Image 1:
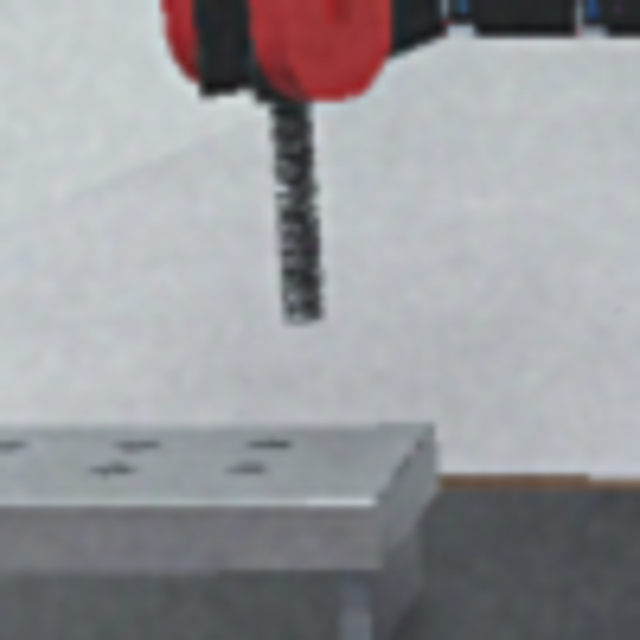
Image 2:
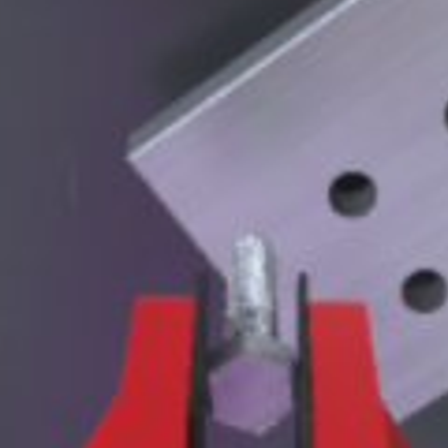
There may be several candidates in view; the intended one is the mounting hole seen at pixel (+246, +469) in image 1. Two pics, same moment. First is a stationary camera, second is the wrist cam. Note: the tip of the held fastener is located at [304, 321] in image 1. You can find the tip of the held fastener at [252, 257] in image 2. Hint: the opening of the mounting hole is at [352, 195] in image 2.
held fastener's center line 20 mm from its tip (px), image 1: [292, 131]
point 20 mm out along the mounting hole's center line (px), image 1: [234, 285]
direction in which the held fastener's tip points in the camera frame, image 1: [0.02, 0.92, 0.38]
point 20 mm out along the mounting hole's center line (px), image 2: [361, 269]
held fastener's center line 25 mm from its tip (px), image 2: [251, 369]
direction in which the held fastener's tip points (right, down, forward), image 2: [-0.06, -0.53, 0.85]
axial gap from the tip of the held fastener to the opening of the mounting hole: 1.72 cm
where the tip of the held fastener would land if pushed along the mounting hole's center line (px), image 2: [253, 194]
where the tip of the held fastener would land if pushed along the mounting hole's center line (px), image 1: [313, 480]
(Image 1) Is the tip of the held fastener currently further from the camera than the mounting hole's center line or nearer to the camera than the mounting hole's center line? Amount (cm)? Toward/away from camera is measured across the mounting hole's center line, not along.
nearer, 0.78 cm
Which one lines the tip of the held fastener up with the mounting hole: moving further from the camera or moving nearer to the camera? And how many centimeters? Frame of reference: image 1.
further, 0.78 cm
